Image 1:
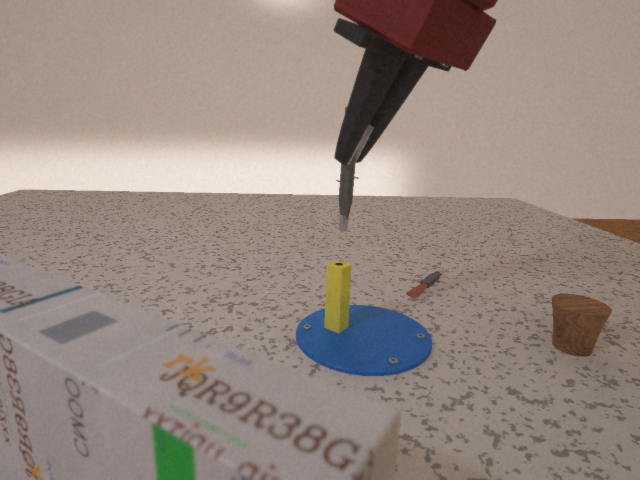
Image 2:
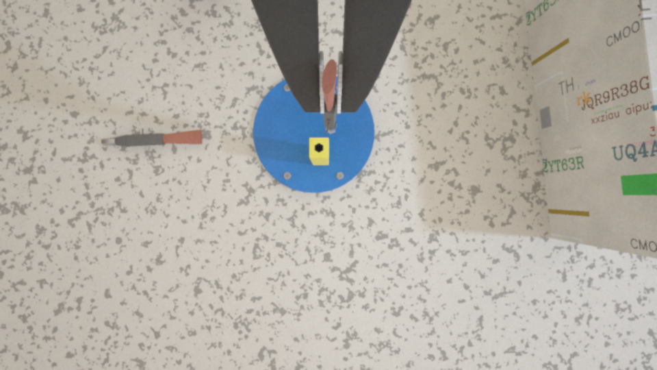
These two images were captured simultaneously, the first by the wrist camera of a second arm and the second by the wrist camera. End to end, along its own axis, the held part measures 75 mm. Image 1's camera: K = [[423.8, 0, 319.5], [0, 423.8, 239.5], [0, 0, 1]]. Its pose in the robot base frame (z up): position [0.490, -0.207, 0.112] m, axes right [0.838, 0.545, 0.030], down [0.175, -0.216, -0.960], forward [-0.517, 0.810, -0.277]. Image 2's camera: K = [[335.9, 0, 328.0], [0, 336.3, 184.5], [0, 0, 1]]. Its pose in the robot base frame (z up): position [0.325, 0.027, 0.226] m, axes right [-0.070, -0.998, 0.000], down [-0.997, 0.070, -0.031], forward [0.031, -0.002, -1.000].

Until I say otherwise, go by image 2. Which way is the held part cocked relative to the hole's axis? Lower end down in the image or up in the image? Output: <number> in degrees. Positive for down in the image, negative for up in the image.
1
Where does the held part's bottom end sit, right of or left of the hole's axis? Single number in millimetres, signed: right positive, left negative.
7.4
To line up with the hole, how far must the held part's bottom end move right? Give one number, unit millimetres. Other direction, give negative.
-7.4
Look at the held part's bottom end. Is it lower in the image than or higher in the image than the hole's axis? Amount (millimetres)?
higher, 6.8 mm
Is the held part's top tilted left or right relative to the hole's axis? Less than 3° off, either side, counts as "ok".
ok
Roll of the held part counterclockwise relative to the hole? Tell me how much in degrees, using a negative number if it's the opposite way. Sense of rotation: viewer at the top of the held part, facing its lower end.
-11
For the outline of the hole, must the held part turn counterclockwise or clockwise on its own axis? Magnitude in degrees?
counterclockwise, 11°
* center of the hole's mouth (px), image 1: [339, 264]
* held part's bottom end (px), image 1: [343, 230]
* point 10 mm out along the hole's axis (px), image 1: [339, 250]
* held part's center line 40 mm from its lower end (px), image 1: [347, 167]
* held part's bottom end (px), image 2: [331, 128]
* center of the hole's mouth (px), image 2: [318, 147]
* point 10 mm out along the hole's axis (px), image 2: [318, 145]
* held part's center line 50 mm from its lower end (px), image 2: [330, 100]
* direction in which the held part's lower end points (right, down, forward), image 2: [0.02, 0.06, 1.00]
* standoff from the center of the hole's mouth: 26.5 mm
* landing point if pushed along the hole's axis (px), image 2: [330, 137]
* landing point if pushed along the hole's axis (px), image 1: [341, 269]
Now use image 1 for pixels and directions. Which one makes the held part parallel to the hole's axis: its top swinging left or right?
left
